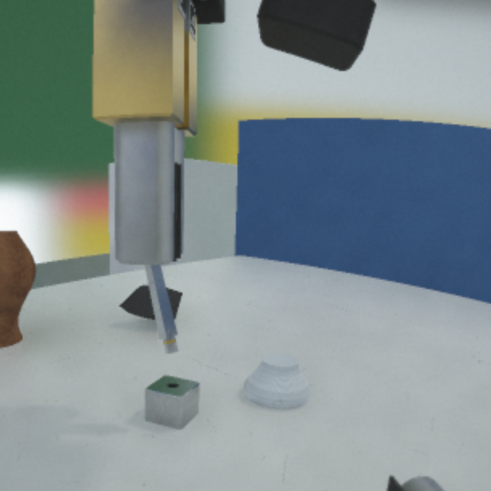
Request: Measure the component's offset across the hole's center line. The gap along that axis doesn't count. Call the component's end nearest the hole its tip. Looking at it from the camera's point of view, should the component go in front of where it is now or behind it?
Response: behind
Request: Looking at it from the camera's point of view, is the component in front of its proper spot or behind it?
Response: front
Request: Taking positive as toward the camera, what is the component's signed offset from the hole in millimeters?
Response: +7.2 mm
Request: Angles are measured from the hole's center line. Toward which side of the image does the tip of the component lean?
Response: Right
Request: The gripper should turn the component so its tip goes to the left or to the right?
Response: So the tip goes to the left.
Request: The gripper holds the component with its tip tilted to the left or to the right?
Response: The tip is tilted to the right.
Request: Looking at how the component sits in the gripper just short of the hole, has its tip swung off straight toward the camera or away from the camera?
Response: Its tip has swung 12° toward the camera.
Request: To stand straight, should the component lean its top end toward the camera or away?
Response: toward
